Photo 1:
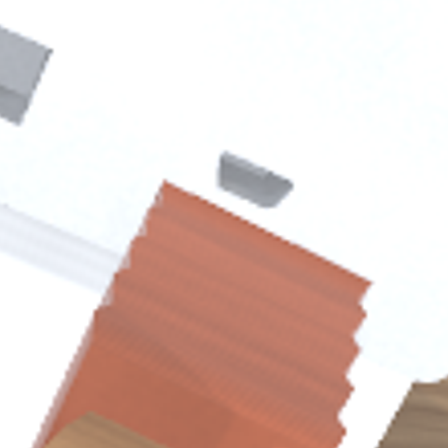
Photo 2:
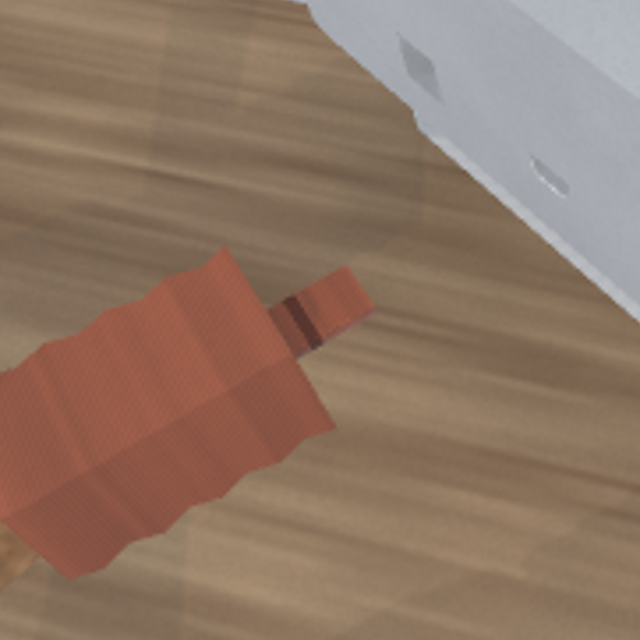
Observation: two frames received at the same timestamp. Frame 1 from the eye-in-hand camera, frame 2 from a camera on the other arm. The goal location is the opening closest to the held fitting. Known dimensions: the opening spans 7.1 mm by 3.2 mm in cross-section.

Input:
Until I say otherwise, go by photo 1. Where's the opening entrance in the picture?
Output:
(251, 183)
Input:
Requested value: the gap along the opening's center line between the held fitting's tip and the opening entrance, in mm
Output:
24 mm
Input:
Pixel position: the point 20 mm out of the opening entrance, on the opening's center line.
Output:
(261, 263)
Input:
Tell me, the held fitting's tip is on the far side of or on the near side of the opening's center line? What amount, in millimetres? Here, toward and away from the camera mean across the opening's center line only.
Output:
Near side, 1 mm
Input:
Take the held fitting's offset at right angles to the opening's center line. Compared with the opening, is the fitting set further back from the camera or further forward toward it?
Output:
Further forward
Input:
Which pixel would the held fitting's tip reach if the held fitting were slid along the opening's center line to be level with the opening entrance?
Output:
(230, 178)
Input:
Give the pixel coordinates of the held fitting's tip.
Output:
(239, 275)
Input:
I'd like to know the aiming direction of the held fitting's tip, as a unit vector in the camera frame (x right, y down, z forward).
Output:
[0.17, -0.48, 0.86]
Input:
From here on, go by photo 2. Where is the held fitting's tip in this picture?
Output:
(363, 291)
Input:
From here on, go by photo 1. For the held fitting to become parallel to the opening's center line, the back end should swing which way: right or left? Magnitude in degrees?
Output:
Right, 9 degrees
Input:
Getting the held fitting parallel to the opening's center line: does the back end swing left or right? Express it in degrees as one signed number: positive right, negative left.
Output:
9
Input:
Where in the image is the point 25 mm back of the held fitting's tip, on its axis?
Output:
(193, 404)
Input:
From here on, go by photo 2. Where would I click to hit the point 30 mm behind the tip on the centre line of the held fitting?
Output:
(93, 445)
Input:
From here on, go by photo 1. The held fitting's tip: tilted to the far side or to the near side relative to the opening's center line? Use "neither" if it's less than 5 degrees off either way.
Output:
neither
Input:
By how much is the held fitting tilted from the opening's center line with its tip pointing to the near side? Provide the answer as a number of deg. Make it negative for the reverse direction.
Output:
-2
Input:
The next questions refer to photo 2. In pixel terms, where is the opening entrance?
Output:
(549, 177)
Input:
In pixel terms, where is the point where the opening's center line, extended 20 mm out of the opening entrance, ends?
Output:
(403, 279)
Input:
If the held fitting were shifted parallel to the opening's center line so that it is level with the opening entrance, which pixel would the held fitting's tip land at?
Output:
(538, 170)
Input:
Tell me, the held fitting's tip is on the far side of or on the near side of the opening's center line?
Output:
Far side
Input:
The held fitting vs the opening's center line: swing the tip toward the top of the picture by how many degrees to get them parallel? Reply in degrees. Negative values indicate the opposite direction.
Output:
5
